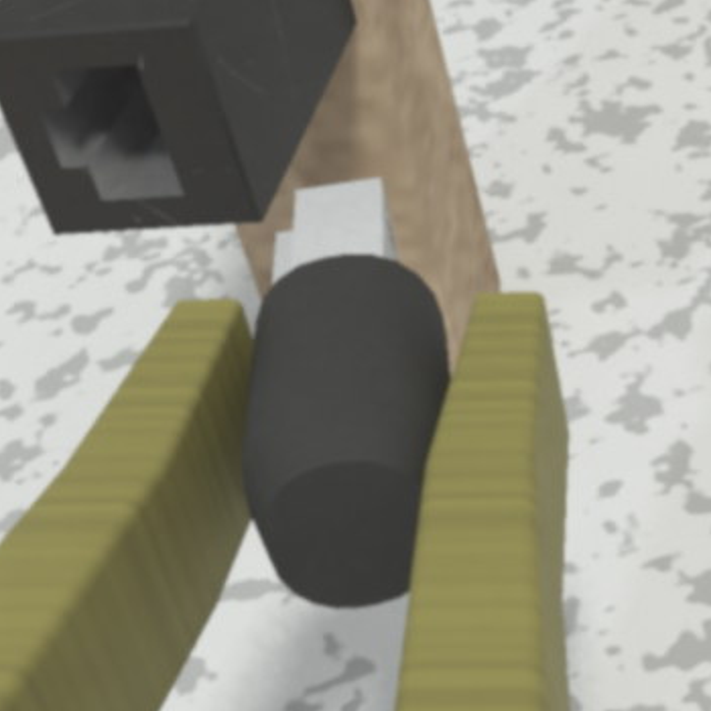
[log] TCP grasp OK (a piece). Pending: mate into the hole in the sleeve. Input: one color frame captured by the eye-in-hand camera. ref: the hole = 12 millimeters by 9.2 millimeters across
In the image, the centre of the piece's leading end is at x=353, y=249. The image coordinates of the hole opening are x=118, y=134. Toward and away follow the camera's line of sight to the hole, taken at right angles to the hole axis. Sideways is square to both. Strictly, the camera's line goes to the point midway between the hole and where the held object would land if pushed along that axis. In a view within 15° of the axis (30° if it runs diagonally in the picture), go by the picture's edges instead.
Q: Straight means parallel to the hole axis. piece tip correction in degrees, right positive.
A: 7
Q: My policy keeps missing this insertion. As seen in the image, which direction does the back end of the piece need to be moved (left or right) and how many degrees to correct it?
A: Left, 7 degrees
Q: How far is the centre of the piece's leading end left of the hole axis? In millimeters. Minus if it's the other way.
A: -19.9
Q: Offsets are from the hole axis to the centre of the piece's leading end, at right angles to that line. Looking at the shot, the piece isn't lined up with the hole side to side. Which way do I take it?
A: Left
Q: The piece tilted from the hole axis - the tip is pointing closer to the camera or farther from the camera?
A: Farther
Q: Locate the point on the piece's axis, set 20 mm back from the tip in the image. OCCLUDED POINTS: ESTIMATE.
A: x=352, y=370
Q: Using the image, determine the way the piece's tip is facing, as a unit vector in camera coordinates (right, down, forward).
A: [-0.19, -0.50, 0.85]
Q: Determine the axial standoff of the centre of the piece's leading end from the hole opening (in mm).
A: 4.3
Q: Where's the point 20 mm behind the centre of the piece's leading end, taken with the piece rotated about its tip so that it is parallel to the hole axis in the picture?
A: x=288, y=410
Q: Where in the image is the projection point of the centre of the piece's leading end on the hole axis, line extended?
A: x=100, y=163
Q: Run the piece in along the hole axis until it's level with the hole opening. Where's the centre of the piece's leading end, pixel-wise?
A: x=365, y=218
